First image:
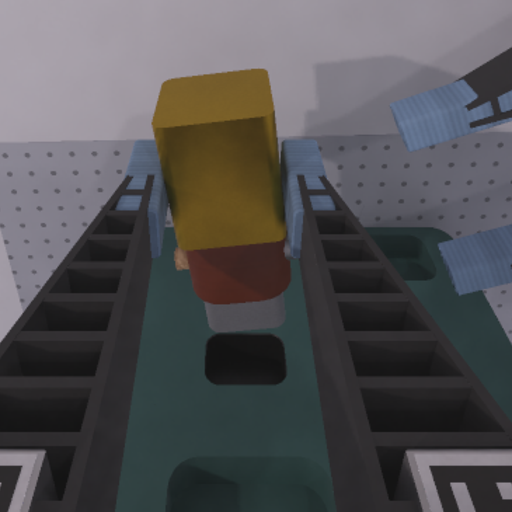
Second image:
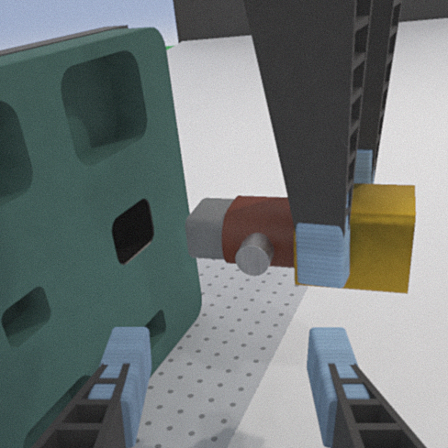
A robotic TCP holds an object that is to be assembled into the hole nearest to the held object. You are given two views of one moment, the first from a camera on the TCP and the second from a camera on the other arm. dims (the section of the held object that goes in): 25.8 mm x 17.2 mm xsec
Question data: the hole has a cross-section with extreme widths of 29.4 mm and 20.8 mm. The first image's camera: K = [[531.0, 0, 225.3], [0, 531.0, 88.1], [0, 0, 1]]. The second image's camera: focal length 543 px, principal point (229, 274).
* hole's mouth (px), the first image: (245, 357)
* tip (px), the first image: (246, 310)
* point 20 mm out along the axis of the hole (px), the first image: (246, 320)
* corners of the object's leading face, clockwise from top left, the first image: (212, 295), (280, 288), (285, 326), (210, 333)
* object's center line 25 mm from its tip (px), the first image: (238, 254)
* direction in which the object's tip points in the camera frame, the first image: [0.13, 0.90, 0.42]
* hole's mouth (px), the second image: (134, 231)
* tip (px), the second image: (196, 226)
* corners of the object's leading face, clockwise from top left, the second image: (204, 196), (208, 231), (189, 259), (184, 221)
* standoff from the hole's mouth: 30.7 mm
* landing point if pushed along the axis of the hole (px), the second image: (132, 220)
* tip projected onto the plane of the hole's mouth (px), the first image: (245, 369)
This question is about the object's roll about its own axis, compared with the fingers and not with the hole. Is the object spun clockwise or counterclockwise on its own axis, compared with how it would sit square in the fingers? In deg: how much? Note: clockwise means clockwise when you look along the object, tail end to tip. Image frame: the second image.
0°
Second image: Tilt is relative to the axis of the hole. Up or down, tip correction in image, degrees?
Up 2°
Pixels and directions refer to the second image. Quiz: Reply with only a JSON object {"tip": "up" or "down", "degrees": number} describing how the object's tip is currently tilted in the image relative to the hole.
{"tip": "down", "degrees": 2}
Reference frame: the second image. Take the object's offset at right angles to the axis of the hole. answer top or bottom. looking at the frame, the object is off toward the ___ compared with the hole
top
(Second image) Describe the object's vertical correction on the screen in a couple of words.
Move it down
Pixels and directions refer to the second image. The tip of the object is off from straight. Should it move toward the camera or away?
away
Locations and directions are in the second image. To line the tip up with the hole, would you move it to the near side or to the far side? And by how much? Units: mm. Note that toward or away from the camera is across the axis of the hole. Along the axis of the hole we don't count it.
2.1 mm to the far side
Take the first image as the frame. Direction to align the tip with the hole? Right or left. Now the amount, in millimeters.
0.2 mm left
